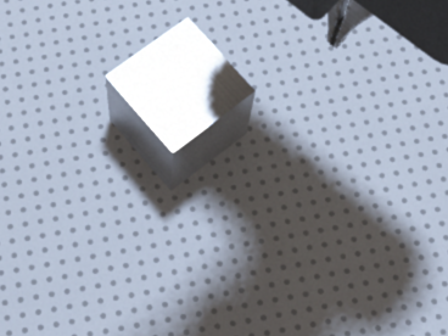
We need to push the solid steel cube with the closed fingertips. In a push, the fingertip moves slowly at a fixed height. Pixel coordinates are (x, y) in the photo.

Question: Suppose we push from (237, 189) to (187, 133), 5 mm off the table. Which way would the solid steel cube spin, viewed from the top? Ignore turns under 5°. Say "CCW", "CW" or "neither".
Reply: neither
